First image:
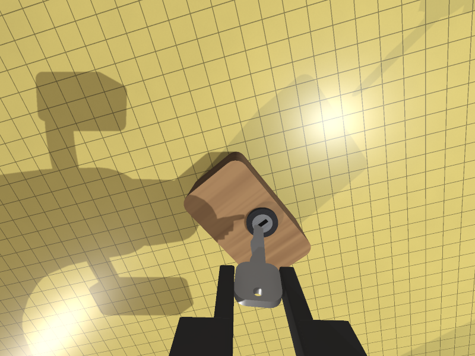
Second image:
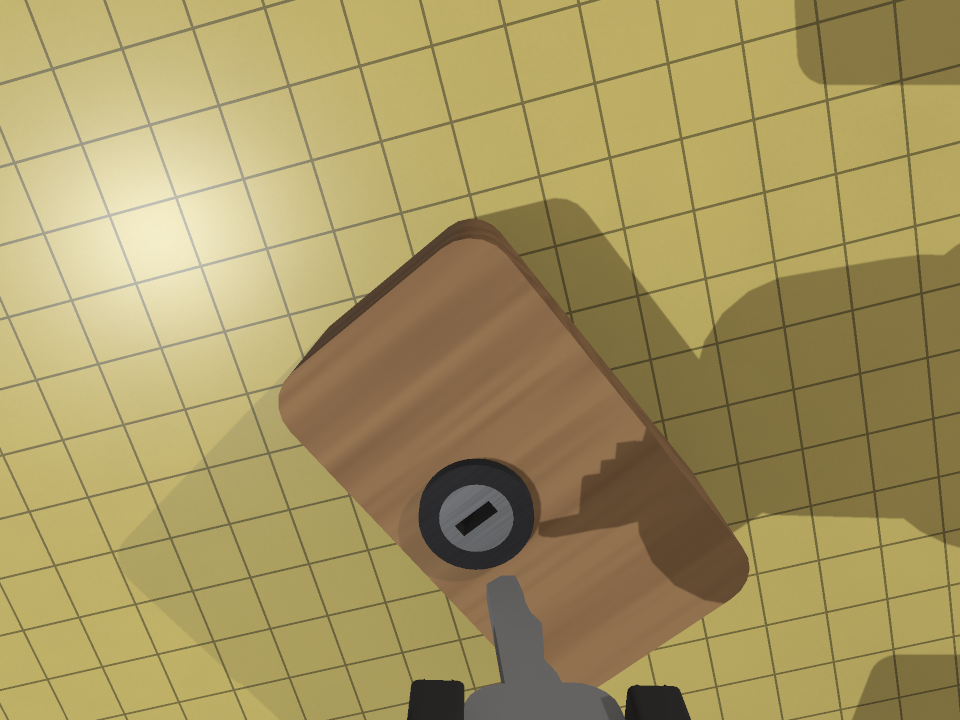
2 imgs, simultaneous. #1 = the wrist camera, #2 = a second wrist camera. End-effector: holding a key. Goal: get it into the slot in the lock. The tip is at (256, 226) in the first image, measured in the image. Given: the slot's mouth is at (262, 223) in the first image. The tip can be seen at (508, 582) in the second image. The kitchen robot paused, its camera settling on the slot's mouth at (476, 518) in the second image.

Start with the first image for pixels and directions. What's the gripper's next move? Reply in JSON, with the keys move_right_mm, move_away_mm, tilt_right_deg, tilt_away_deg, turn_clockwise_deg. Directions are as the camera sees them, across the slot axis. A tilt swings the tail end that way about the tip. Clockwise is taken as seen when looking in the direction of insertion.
{"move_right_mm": 4.3, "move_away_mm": 6.2, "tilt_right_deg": 5, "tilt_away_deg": -4, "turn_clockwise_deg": -41}
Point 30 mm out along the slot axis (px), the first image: (268, 250)
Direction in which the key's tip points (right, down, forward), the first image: [0.07, -0.37, 0.93]
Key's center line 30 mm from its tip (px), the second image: (533, 688)
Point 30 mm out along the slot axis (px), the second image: (476, 613)
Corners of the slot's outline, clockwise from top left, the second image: (454, 525), (488, 500), (498, 511), (464, 536)
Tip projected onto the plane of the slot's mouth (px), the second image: (505, 543)
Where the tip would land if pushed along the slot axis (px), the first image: (254, 216)

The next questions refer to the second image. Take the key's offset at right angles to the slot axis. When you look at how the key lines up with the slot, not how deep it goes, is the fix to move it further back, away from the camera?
No

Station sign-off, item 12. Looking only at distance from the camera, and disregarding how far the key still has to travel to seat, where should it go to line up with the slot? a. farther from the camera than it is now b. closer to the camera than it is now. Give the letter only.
b
